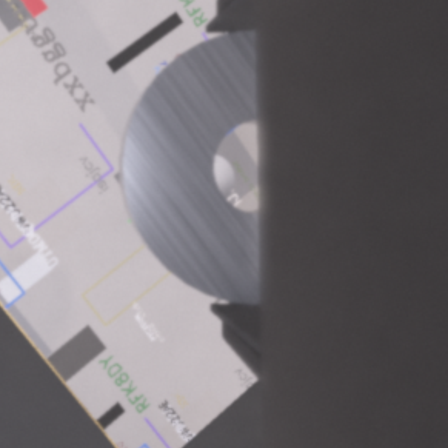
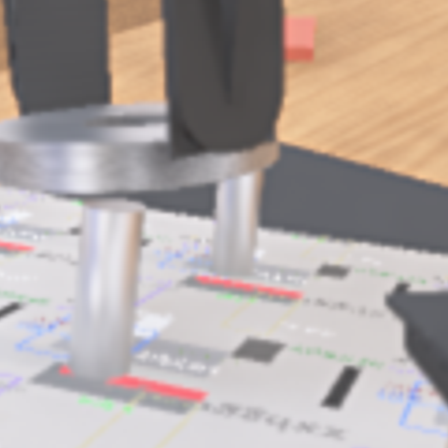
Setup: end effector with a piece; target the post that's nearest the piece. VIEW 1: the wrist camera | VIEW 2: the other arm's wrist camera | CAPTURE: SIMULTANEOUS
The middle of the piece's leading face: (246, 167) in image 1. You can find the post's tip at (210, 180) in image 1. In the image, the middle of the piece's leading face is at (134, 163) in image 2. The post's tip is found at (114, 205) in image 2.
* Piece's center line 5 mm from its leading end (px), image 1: (254, 167)
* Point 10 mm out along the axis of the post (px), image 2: (119, 149)
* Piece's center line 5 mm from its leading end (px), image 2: (133, 136)
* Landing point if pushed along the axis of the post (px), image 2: (130, 200)
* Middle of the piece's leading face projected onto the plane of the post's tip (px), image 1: (233, 165)

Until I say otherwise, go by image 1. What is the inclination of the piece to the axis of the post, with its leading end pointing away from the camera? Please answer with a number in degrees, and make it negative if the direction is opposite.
8

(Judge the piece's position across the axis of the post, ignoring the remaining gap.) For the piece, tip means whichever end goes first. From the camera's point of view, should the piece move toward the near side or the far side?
Toward the near side.

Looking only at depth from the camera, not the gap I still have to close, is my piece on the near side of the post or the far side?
It's on the far side.
